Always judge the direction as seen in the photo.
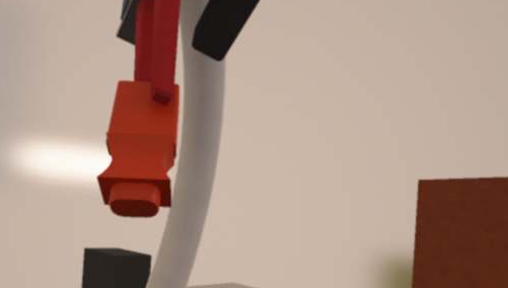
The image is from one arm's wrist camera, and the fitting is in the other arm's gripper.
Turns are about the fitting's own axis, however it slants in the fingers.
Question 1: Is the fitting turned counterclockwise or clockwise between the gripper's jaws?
counterclockwise
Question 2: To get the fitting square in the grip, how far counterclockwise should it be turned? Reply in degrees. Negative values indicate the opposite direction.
-27
